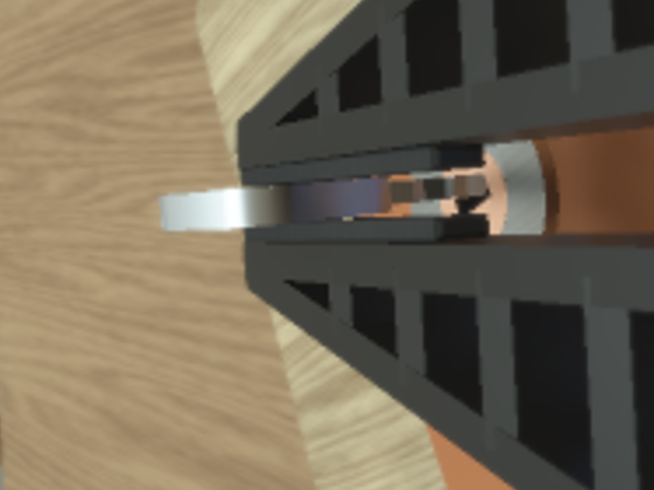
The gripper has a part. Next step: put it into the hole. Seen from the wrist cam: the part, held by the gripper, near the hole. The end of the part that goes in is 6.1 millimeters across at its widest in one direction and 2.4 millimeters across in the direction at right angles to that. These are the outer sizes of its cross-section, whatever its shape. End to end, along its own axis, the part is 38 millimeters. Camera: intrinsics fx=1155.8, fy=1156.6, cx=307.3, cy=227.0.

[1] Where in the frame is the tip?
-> (479, 184)
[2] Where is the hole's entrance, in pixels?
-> (472, 198)
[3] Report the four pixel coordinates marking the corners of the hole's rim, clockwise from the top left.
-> (454, 200), (484, 175), (491, 196), (461, 220)
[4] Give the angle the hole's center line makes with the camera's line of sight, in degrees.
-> 49.8 degrees
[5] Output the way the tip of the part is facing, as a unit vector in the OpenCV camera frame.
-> [0.78, -0.09, 0.62]
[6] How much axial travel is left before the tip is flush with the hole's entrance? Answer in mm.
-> 2.3 mm
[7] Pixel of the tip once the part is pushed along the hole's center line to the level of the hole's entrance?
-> (495, 183)
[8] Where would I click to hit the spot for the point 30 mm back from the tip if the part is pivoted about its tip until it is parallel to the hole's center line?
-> (249, 199)
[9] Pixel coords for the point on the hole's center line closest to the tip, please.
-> (457, 199)
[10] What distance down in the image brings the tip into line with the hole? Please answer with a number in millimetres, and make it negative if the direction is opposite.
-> 1.6
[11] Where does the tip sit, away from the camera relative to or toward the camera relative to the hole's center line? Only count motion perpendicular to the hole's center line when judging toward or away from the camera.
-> Toward
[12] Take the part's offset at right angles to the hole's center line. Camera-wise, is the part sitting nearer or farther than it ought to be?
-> nearer
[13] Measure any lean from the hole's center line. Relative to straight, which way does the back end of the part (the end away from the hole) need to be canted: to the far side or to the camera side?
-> Far side
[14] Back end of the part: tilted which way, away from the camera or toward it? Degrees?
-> Toward the camera, 6.2°
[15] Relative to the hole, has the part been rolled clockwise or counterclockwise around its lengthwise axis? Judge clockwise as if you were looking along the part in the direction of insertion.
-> Clockwise
